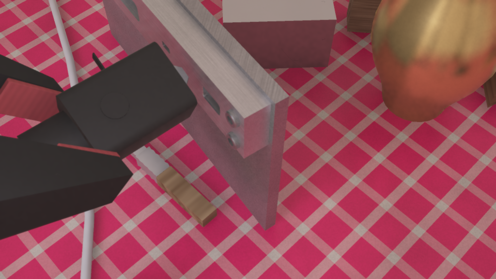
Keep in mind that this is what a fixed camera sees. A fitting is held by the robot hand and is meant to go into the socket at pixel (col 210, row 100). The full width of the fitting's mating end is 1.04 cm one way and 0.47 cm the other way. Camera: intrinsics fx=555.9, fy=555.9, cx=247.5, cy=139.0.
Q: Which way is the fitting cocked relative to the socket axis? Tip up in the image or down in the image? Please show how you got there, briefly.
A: Tip at (184, 73)
30 mm back along its center line: (113, 115)
If it were straight, that would be at (109, 110)
The difference has a component of 6.2 px down in the image
At about 2.95 px/mm, that's 6.2 / 2.95 = 2.1 mm
Its rear end leans asin(2.1 / 30) = 4° that way, so its tip points up in the image
Answer: up
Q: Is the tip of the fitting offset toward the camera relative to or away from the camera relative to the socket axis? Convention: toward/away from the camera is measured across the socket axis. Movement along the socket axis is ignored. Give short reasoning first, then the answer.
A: Tip at (184, 73), socket at (210, 100)
Gap along the axis ≈ 2.7 mm
Pushed straight in, it lands at (191, 70)
Its miss has a component of 3.7 px away from the camera
Scale that way ≈ 0.85 px/mm
Offset = 3.7 / 0.85 = 4.4 mm
Answer: away
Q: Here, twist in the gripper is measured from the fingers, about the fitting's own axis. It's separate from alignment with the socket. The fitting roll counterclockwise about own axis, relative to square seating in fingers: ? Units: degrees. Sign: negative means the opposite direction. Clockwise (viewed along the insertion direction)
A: -24
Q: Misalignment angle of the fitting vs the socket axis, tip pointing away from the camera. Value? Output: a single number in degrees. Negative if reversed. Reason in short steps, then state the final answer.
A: If it were straight, the fitting would be seen about 73° from end-on
It's seen about 70° from end-on
Its rear end leans 73 - 70 = 3° toward the camera, so its tip points away from the camera
Answer: 3
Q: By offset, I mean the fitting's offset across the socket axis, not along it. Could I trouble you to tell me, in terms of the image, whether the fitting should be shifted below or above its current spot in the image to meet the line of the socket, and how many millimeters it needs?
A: Below, 13.0 mm
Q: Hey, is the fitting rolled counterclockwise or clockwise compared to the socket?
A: clockwise
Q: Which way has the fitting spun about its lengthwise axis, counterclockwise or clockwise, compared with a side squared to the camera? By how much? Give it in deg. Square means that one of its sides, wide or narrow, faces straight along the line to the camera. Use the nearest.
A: 13° counterclockwise
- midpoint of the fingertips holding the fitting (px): (83, 137)
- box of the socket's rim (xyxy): [201, 85, 219, 115]
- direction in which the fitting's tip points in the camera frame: [0.77, -0.52, 0.37]
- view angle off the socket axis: 72°
